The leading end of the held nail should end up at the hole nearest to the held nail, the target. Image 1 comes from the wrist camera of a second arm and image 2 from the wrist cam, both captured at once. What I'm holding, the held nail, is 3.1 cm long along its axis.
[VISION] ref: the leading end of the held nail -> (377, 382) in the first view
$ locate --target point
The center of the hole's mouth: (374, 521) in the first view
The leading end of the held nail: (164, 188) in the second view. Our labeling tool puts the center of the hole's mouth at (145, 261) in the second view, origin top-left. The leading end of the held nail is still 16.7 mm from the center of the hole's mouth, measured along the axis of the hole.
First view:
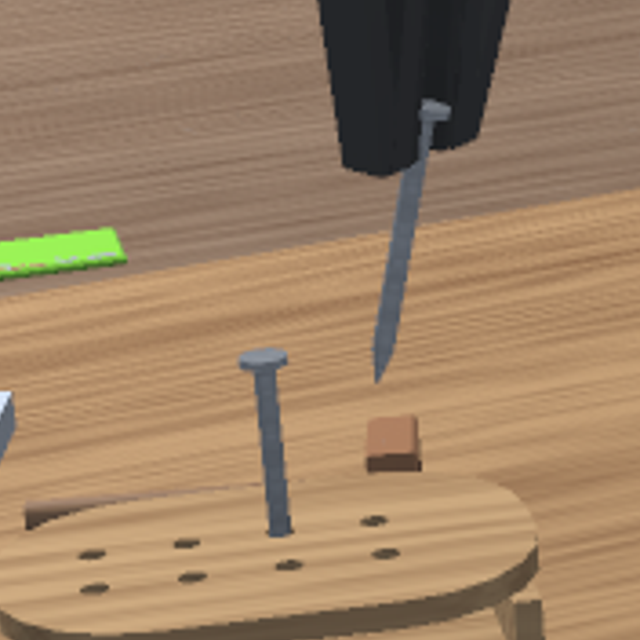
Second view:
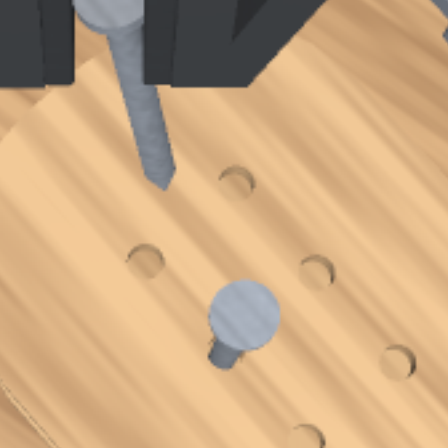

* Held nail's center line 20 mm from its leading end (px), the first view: (408, 203)
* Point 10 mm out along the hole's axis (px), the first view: (366, 435)
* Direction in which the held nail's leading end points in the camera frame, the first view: [-0.15, 0.94, 0.31]
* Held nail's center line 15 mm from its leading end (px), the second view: (142, 102)
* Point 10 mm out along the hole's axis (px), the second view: (149, 239)
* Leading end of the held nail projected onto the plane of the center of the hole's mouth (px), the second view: (156, 230)
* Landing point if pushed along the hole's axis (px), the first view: (389, 527)

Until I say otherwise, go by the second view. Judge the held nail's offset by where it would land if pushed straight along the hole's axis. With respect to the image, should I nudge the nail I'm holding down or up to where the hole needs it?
down

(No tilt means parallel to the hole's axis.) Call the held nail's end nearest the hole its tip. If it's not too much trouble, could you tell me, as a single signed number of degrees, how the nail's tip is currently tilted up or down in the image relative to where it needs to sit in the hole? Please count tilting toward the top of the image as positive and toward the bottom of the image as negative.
-12°

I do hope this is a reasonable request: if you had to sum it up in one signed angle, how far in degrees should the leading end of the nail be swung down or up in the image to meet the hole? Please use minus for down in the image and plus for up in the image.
+12°

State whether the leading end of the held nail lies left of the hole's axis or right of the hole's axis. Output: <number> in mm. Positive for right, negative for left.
+1.0

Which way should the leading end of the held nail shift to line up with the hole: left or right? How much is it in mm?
1.0 mm left

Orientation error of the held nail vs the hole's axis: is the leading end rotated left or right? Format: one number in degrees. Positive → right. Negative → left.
+8

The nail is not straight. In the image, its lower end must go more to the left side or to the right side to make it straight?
left

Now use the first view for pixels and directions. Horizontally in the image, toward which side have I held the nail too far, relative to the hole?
The right.

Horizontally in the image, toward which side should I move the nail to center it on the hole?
The left.
